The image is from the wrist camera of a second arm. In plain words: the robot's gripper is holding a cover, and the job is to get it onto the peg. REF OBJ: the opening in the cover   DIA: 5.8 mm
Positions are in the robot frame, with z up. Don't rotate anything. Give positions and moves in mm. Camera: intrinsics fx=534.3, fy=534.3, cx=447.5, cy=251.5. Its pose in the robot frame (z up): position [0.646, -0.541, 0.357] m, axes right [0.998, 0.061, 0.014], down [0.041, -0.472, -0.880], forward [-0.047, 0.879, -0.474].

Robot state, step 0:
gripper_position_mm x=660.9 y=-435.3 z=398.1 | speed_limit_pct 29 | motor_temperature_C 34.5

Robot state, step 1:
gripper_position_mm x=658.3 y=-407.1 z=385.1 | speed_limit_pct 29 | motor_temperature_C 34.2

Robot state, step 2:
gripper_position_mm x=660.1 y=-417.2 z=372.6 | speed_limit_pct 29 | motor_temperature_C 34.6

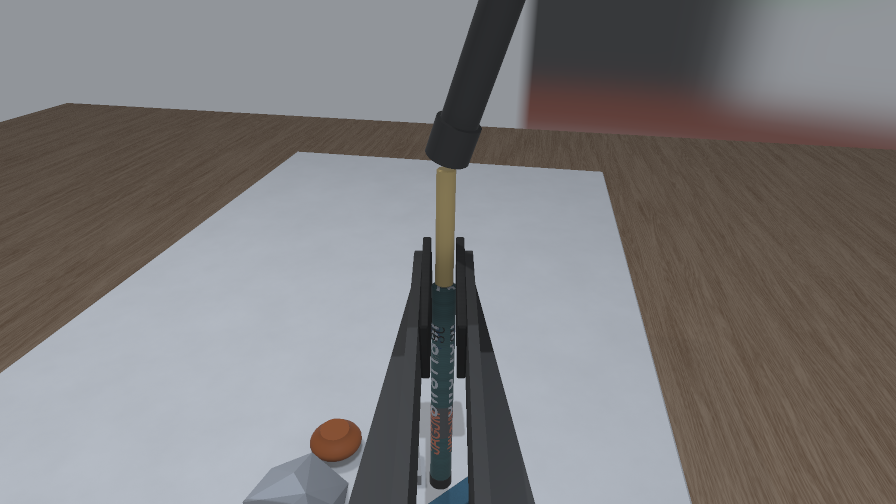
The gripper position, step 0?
x=660.9 y=-435.3 z=398.1
